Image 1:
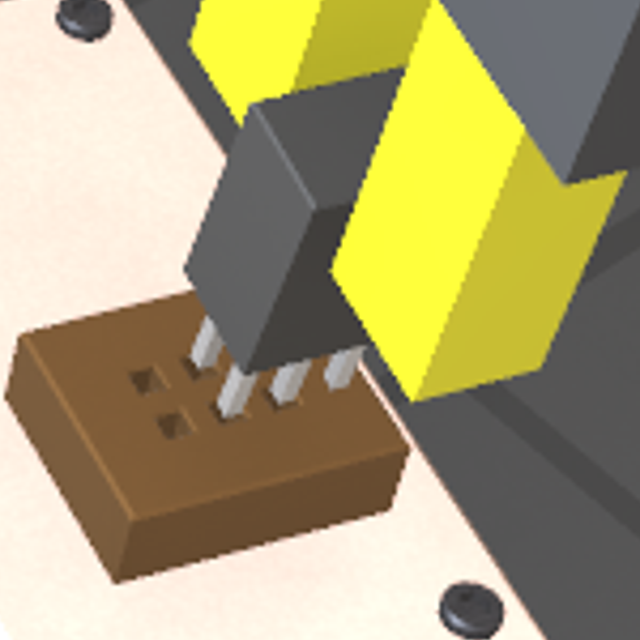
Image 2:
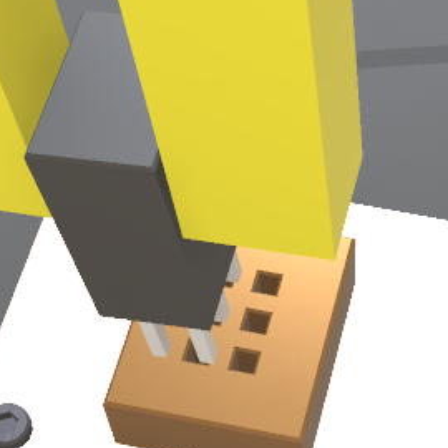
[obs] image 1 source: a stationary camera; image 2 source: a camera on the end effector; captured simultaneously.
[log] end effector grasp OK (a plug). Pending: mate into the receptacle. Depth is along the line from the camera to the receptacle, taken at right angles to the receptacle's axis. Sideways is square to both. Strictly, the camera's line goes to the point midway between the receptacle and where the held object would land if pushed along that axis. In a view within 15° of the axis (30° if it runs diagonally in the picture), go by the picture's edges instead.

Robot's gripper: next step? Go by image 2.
Swing the plug's back end 6 degrees right, pivoting on its leading end. Shift the plug 3.6 mm right and 1.6 mm away from the camera. Then guide it straight in.
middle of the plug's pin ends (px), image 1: (268, 370)
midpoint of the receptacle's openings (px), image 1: (214, 387)
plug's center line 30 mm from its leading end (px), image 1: (360, 160)
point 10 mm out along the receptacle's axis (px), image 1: (235, 311)
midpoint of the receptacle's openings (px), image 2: (233, 317)
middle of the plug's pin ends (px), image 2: (198, 312)
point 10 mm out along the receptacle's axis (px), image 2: (225, 264)
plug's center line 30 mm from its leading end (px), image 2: (128, 117)
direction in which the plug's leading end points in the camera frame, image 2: [0.07, 0.46, 0.89]
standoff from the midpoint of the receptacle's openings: 4.4 mm
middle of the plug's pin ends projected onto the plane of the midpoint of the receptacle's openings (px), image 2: (202, 334)
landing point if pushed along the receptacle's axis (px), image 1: (259, 402)
